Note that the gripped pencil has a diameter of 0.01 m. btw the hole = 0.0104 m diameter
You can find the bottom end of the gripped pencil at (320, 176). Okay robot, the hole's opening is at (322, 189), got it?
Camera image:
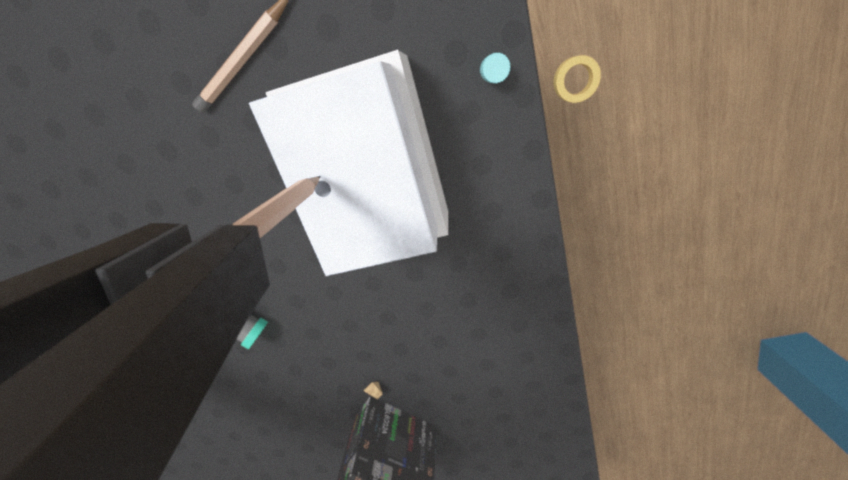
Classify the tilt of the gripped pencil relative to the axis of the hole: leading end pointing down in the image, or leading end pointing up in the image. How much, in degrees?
0°
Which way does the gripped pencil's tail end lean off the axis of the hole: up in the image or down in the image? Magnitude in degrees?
0°
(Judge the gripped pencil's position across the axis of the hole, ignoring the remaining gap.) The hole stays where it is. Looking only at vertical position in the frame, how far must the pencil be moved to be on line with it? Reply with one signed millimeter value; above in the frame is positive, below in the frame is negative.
-7.9 mm
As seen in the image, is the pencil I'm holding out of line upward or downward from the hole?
upward
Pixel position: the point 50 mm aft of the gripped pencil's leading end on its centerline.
(284, 203)
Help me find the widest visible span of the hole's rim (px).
18 px
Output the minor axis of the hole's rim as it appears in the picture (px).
16 px
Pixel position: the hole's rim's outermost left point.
(313, 188)
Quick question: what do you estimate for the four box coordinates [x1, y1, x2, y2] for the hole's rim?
[313, 180, 331, 197]
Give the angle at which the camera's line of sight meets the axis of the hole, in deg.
25°
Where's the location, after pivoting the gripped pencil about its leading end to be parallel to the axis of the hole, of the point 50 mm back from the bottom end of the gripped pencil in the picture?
(284, 203)
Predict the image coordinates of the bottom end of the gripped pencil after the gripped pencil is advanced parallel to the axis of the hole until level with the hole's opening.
(320, 175)
